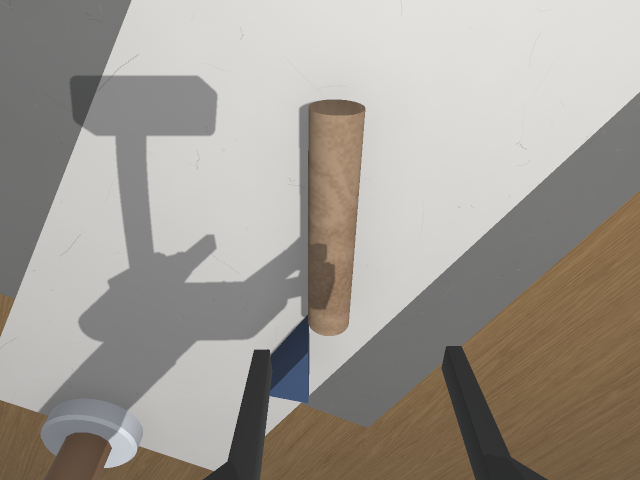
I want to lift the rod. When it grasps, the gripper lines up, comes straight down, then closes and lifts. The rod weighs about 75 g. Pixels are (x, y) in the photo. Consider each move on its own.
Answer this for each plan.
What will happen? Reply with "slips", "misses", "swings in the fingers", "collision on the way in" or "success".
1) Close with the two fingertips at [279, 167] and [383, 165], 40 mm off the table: misses
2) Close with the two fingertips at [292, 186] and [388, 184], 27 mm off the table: slips
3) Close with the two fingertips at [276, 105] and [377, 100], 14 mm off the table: success
